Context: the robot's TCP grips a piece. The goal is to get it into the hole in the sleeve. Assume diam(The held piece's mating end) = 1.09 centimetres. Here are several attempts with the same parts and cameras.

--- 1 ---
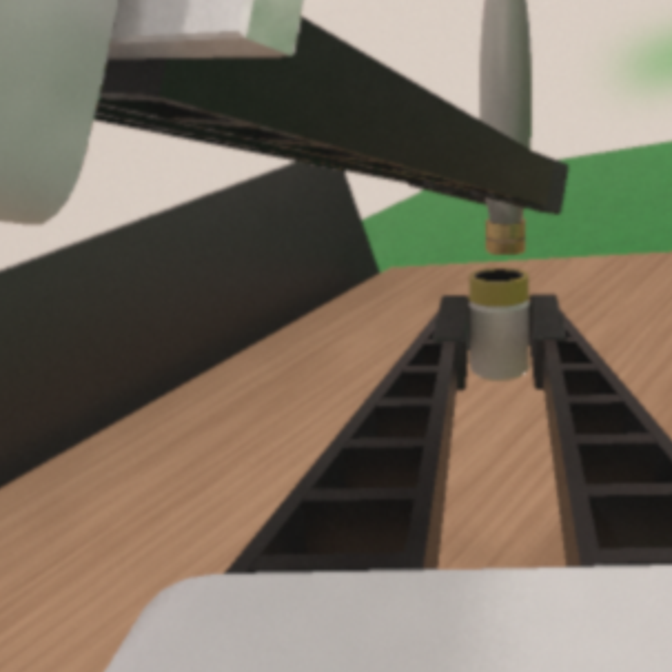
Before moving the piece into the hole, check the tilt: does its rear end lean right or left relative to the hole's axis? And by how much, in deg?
right, 0.6°
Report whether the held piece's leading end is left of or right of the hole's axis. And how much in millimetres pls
right, 2 mm
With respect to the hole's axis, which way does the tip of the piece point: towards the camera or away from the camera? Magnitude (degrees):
away, 0.4°
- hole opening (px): (498, 275)
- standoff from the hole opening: 6 mm

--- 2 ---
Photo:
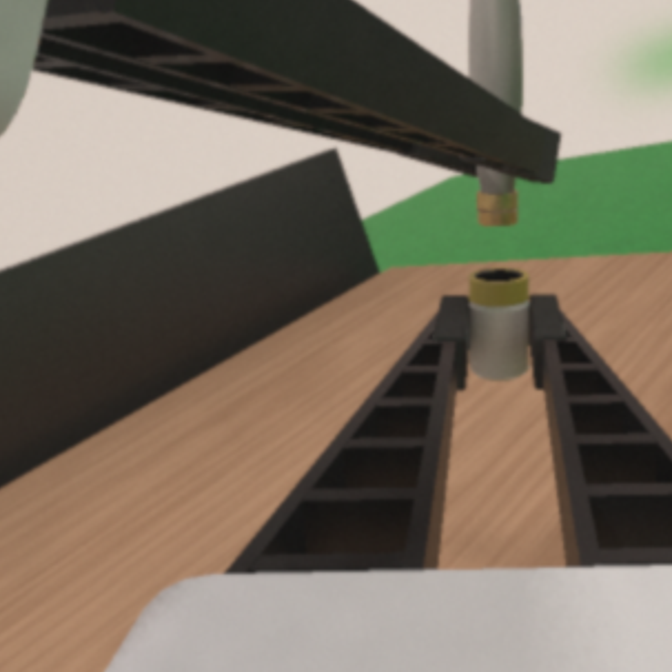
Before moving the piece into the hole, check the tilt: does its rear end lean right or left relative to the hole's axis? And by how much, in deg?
0.0°
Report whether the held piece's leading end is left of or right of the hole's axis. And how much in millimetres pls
0 mm
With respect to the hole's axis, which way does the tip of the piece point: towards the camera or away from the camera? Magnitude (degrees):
0.0°
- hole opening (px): (498, 275)
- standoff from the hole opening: 14 mm

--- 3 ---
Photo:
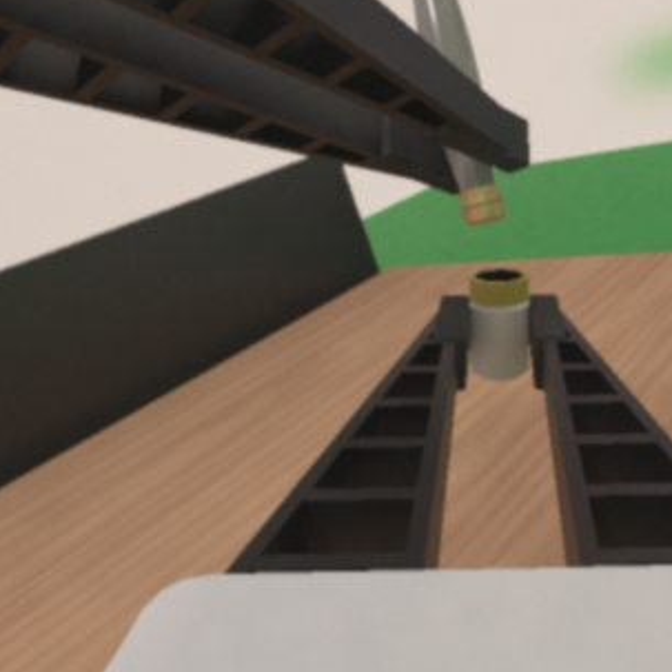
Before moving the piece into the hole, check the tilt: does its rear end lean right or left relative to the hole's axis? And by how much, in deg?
left, 12.0°
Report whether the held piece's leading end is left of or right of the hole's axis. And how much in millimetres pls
left, 3 mm
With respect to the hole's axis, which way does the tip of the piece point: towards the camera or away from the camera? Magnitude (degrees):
towards, 18.3°
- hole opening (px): (498, 275)
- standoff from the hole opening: 16 mm

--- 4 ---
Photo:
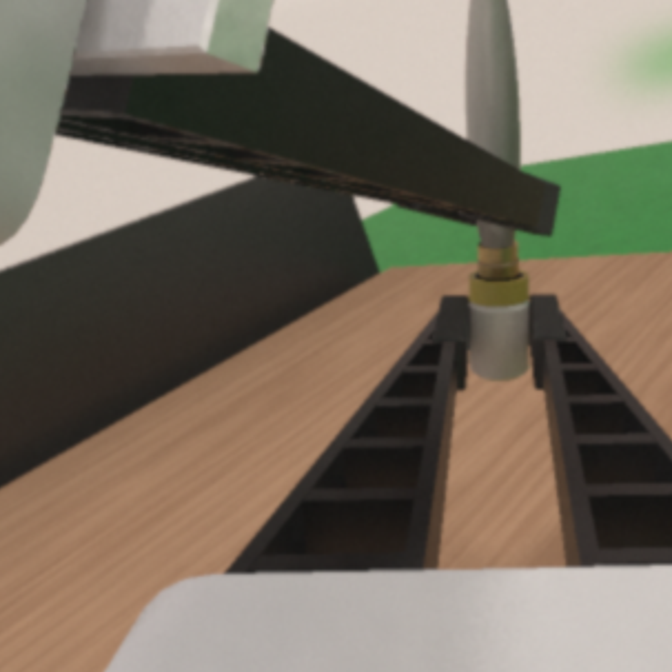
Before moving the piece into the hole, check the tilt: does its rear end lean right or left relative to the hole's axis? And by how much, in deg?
left, 1.3°
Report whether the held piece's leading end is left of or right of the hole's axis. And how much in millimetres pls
0 mm
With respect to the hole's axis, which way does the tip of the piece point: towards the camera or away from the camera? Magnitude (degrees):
away, 1.7°
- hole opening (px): (498, 275)
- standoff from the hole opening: 0 mm
